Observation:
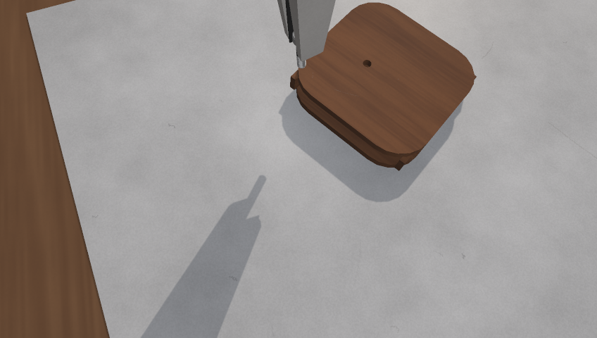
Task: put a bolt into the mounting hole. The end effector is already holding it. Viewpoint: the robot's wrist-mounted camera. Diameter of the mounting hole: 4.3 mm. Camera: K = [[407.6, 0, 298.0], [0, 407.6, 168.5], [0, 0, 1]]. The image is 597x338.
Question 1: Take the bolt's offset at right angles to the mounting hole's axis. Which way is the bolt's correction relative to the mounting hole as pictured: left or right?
Right
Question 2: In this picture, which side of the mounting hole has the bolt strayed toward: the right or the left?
It has strayed toward the left.
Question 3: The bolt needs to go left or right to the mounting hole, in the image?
Right
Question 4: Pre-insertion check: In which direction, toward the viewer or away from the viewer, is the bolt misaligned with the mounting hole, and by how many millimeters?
Toward the viewer, 24.6 mm
